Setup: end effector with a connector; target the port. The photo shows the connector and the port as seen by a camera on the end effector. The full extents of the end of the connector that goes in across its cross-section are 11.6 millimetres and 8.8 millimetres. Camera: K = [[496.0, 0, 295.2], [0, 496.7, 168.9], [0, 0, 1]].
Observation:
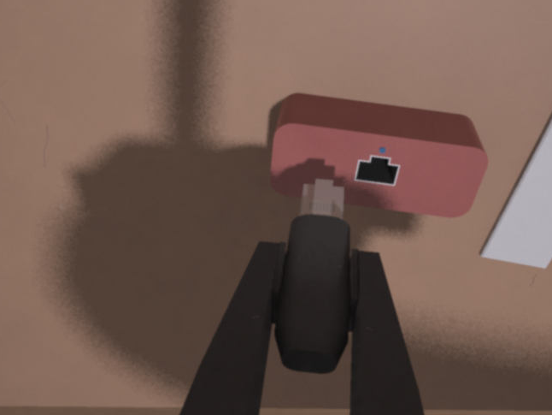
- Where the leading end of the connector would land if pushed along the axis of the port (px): (324, 167)
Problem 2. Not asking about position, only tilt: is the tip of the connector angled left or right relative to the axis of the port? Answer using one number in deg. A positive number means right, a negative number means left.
1
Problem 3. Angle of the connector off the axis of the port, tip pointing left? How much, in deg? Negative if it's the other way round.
-1
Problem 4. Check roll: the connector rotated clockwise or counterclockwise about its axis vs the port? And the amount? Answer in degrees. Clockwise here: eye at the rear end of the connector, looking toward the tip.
Counterclockwise, 4 deg
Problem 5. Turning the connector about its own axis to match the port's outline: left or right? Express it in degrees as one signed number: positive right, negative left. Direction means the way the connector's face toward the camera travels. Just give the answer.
4
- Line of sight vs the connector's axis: 40 deg
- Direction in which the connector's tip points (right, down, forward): [0.10, -0.61, 0.79]
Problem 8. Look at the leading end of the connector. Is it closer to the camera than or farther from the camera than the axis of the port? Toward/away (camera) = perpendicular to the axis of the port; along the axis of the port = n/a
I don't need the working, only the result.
Closer
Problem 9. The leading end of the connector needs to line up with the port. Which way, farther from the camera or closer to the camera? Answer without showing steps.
Farther
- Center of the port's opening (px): (376, 172)
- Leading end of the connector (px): (323, 193)
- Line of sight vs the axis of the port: 35 deg
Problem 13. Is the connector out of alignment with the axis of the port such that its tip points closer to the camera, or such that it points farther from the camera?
Closer
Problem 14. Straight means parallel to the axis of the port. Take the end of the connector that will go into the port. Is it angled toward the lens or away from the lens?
Toward the lens
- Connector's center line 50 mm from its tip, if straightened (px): (313, 337)
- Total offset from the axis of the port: 16.3 mm
